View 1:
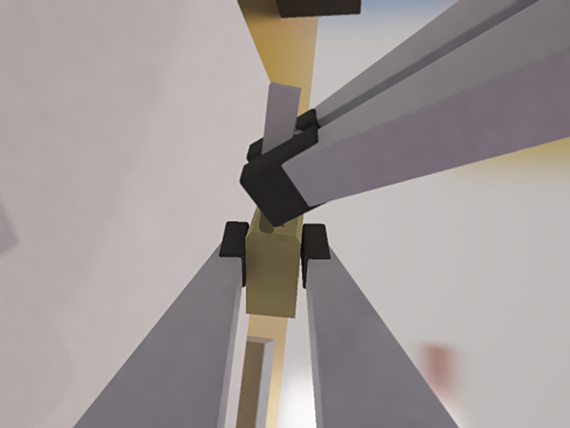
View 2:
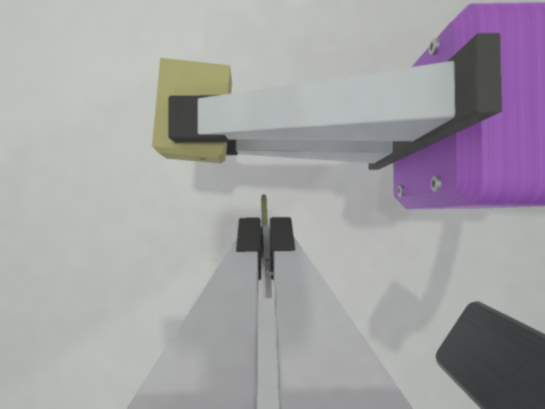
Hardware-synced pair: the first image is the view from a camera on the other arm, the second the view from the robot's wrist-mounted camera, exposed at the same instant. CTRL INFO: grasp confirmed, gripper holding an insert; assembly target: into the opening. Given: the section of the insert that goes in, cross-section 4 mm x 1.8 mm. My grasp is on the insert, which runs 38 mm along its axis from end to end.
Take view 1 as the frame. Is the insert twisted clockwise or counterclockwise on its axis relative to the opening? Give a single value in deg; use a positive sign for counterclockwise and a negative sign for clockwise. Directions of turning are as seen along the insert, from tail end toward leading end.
-6
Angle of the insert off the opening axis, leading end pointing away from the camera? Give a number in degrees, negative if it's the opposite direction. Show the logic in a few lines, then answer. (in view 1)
If it were straight, the insert would be seen about 59° from end-on
It's seen about 52° from end-on
Its tail end leans 59 - 52 = 7° towards the camera, so its leading end points away from the camera
Final answer: 7
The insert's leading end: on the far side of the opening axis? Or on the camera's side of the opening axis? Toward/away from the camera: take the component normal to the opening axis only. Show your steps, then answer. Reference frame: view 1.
View 1: leading end at (266, 231), opening at (279, 224)
View 2: leading end at (263, 194), opening at (202, 158)
Let g be the gap along the axis, d the offset away from view 1's camera, and s the offset to the right in view 1
s ≈ -3.6 mm
In view 1 it looks -2.0 mm out along the axis: 0.87 g + 0.5 d + 0.01 s = -2.0
In view 2 it looks 23.6 mm across the axis (right is positive): -0.97 d - 0.23 s = 23.6
Solving: g = 11.2 mm, d = -23.5 mm
Final answer: camera's side
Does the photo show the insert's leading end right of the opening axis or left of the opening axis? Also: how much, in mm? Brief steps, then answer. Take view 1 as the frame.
Leading end at (266, 231), opening at (279, 224)
Gap along the axis ≈ 11.2 mm
Pushed straight in, it lands at (265, 266)
Its miss has a component of 11.9 px left
Scale that way ≈ 3.3 px/mm
Offset = 11.9 / 3.3 = 3.6 mm
Final answer: left, 3.6 mm
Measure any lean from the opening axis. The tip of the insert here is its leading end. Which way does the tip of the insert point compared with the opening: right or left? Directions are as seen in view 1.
Left
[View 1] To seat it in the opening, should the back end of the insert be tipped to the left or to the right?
left
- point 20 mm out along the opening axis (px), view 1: (281, 167)
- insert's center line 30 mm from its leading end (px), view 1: (280, 122)
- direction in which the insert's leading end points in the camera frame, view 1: [-0.13, 0.81, 0.58]
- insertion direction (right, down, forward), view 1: [-0.04, 0.88, 0.47]
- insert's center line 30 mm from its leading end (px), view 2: (266, 275)
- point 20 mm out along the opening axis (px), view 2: (197, 212)
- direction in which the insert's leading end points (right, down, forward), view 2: [-0.04, -0.99, 0.13]
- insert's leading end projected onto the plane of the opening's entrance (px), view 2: (265, 165)
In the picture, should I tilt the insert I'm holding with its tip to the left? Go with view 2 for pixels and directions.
No
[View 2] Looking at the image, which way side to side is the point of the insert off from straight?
Left
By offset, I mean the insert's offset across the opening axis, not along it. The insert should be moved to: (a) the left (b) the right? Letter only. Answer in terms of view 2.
a
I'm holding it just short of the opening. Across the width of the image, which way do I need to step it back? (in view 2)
To the left.
